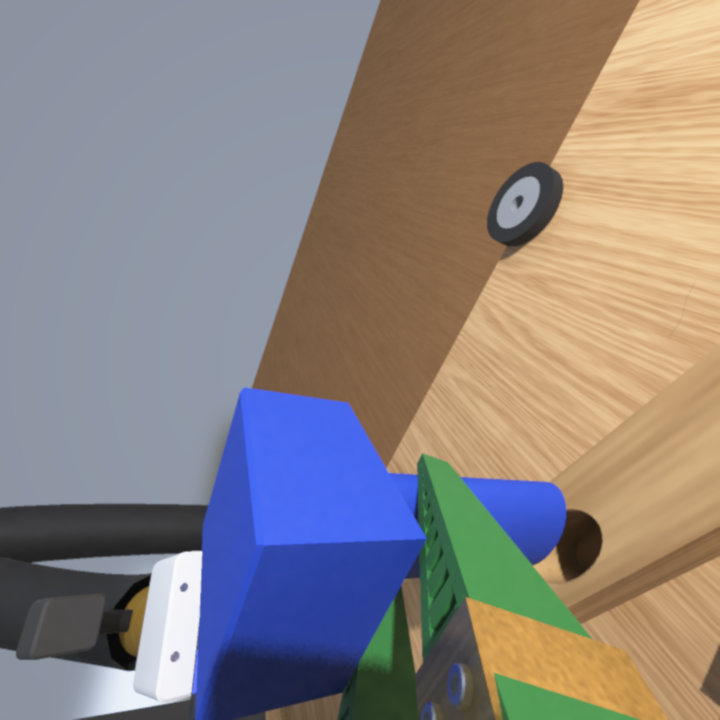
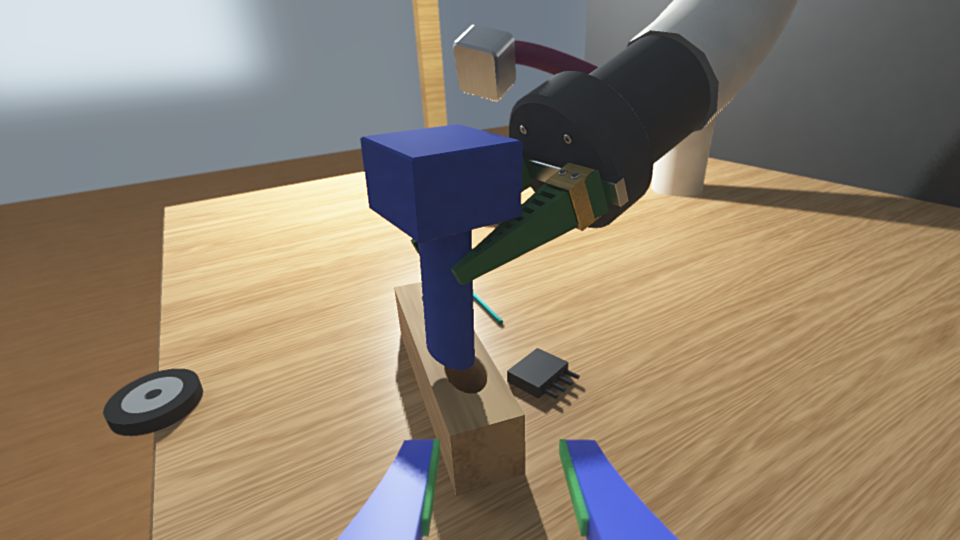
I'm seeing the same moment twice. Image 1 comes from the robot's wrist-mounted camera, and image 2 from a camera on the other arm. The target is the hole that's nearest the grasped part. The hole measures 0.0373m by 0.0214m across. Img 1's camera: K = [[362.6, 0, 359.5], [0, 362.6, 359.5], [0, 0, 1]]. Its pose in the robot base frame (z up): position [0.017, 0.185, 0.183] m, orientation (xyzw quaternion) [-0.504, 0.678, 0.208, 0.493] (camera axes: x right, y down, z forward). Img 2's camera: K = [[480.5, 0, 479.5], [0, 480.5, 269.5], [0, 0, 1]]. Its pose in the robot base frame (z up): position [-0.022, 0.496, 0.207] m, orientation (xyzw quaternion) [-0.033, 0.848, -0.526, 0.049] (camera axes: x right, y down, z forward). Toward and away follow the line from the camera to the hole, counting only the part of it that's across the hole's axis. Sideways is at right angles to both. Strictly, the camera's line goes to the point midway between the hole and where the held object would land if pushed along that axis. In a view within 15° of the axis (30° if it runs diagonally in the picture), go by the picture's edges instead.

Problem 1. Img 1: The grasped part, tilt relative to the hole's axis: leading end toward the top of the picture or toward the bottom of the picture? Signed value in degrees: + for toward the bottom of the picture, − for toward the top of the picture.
-2
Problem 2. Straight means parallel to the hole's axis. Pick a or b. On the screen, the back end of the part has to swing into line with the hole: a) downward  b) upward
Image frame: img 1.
b
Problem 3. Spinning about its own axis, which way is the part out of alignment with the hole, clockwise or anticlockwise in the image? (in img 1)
It's out anticlockwise.
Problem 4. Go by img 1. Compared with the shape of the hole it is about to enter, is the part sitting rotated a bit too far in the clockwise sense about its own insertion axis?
No
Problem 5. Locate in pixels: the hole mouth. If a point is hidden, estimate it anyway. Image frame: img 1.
(559, 547)
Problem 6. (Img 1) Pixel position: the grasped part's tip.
(533, 524)
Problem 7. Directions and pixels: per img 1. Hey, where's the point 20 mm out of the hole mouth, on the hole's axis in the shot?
(523, 547)
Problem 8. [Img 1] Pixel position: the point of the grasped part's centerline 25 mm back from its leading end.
(486, 525)
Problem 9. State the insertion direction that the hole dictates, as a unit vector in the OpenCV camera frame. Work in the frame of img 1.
[0.88, 0.21, 0.43]
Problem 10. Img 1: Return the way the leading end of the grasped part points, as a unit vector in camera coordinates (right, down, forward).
[0.88, 0.18, 0.44]
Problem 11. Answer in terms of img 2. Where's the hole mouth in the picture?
(465, 371)
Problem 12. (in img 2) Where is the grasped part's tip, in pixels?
(450, 351)
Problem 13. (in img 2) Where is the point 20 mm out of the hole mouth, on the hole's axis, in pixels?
(463, 340)
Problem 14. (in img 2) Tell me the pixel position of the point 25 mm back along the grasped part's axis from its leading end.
(448, 312)
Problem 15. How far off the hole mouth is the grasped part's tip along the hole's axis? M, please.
0.0124 m
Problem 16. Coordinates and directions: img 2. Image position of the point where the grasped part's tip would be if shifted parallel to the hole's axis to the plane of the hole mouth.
(451, 370)
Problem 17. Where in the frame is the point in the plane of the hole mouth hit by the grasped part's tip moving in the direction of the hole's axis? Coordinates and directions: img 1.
(554, 525)
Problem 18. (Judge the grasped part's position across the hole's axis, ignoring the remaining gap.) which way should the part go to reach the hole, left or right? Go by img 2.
right
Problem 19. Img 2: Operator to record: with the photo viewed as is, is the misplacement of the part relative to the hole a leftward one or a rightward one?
Leftward
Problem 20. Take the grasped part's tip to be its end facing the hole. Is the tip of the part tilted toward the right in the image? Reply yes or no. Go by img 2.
no
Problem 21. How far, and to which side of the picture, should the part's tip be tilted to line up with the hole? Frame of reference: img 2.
2° to the right
